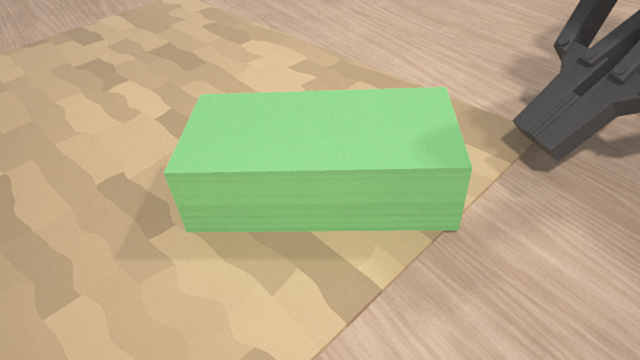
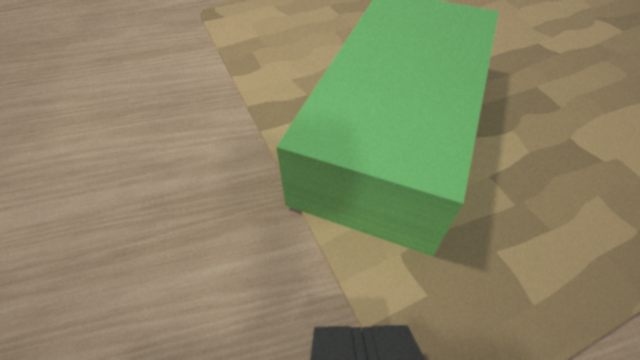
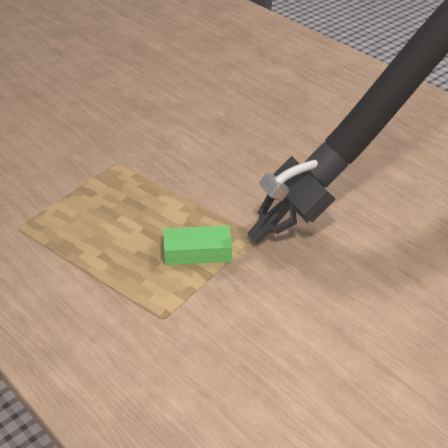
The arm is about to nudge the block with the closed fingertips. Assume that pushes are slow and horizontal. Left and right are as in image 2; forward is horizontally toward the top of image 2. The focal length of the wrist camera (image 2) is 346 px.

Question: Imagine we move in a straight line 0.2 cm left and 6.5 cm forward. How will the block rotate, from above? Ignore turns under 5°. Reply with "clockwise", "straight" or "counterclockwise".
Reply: clockwise

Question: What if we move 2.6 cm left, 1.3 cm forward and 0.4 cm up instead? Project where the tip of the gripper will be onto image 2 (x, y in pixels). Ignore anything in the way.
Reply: (262, 290)
